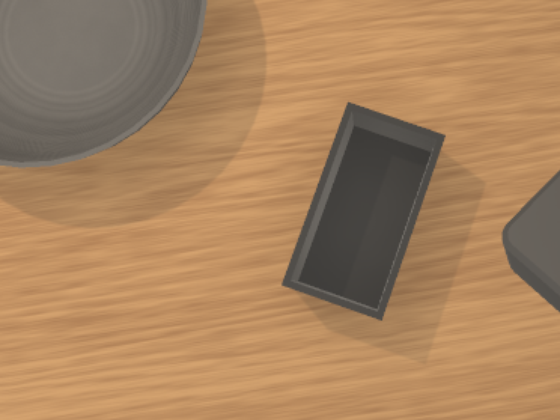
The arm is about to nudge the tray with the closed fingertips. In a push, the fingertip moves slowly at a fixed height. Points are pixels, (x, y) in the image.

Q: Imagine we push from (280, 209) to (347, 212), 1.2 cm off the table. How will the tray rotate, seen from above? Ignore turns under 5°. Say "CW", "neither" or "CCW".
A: neither
